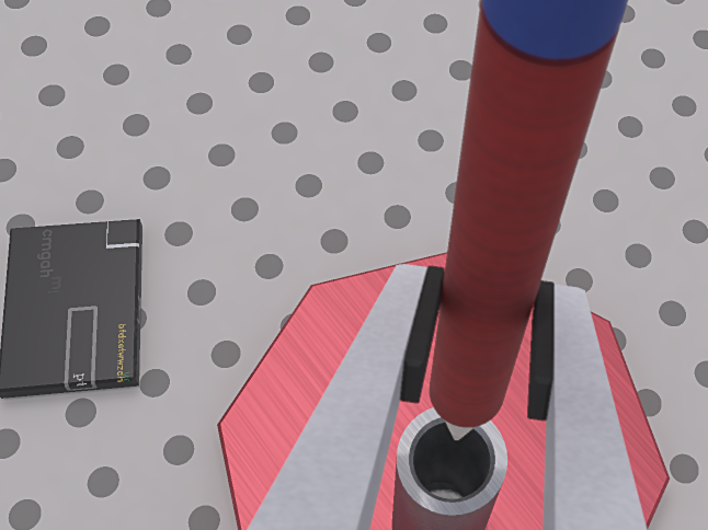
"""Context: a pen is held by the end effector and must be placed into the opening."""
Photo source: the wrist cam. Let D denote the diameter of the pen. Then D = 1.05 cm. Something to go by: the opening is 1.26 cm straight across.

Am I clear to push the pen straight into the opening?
Yes. It's lined up and straight, so push it straight in.

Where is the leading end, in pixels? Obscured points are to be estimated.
[456, 437]

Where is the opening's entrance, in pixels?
[452, 458]

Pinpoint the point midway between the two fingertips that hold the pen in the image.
[488, 290]

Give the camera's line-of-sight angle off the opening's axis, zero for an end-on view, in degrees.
16°

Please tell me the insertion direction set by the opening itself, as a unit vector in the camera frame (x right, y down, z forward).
[-0.08, 0.50, 0.86]

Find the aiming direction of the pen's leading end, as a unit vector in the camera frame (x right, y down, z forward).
[-0.08, 0.50, 0.86]

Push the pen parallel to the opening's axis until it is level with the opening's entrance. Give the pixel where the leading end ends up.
[452, 454]

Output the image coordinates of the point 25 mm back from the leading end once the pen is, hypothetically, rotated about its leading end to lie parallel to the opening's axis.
[468, 383]
